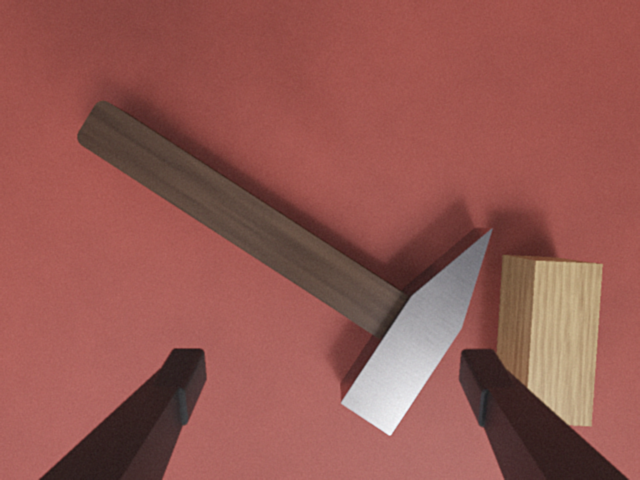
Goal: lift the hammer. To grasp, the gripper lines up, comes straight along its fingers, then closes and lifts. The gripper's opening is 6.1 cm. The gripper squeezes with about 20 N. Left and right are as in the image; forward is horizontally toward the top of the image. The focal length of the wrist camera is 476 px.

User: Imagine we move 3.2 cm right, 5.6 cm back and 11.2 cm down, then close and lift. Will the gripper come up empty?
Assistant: Yes.
